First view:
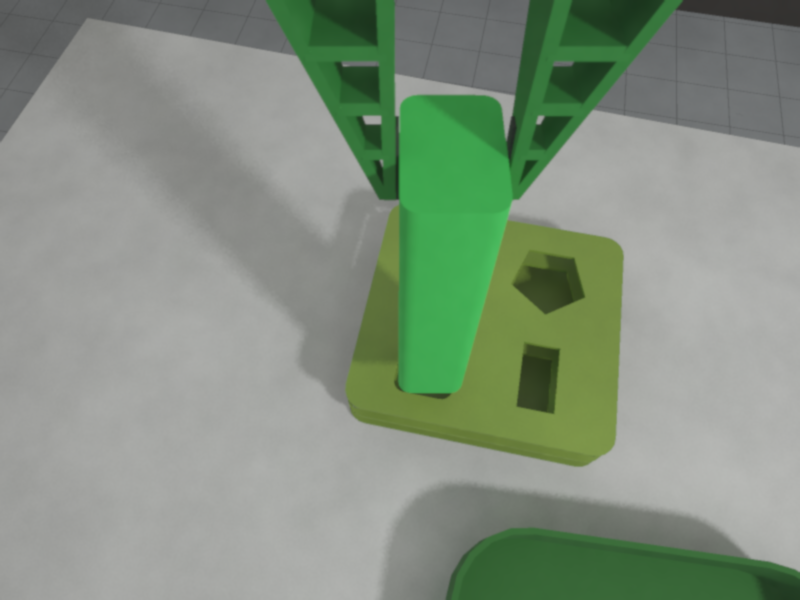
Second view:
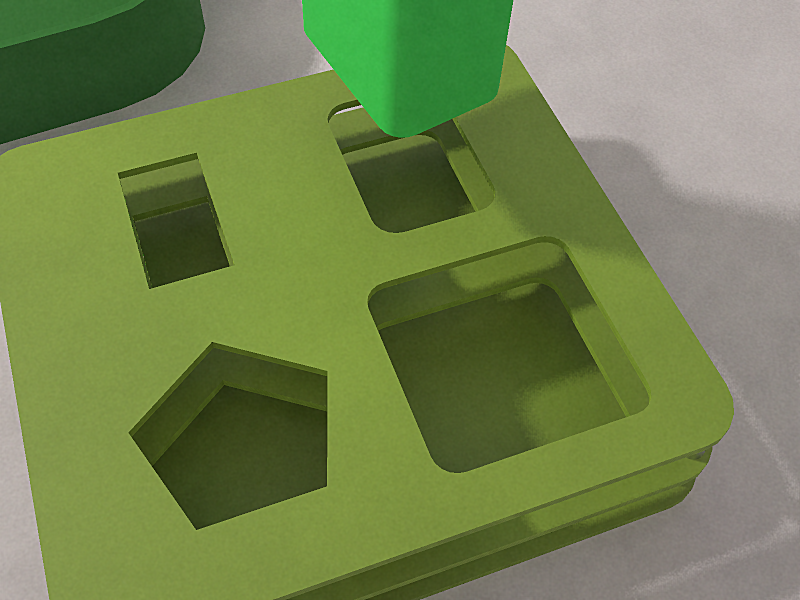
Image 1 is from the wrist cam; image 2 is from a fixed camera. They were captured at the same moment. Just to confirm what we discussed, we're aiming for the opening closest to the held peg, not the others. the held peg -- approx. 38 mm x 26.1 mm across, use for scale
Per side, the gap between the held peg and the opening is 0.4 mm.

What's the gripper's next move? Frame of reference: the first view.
Tilt the held peg's top 3° towards the camera, pivoting on its tip. Roll it 12° clockwise, as seen from its top. Shift the held peg 5.9 mm away from the camera. Then push it straight in.
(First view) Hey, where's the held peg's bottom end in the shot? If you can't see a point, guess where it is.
(429, 350)
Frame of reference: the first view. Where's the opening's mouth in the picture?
(428, 355)
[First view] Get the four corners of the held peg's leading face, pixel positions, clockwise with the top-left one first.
(398, 310), (458, 310), (462, 392), (398, 392)
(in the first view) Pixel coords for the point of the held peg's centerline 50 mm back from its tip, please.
(436, 291)
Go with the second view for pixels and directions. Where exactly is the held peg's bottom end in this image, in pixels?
(399, 56)
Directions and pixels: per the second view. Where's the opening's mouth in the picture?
(409, 154)
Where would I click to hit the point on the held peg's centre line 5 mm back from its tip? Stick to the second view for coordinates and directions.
(400, 36)
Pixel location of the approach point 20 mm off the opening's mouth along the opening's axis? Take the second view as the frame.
(410, 84)
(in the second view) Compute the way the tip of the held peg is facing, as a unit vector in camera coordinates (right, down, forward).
[-0.03, 0.53, 0.85]
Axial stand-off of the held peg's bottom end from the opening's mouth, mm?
22.2 mm
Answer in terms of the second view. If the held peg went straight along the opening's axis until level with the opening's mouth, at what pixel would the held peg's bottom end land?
(398, 135)
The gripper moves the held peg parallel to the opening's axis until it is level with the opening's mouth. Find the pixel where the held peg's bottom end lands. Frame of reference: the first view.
(426, 367)
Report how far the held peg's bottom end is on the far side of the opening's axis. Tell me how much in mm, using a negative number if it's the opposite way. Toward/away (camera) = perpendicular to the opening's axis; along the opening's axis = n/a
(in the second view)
5.4
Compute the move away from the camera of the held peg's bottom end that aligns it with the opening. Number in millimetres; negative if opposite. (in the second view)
-5.4
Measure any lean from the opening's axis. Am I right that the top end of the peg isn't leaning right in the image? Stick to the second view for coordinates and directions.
No
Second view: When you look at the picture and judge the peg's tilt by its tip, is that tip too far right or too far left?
The tip is too far left.
